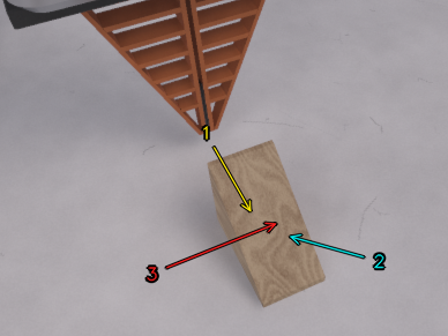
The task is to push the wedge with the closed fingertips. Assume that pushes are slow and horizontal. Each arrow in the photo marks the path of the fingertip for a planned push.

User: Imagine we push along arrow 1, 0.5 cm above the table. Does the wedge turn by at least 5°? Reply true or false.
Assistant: false
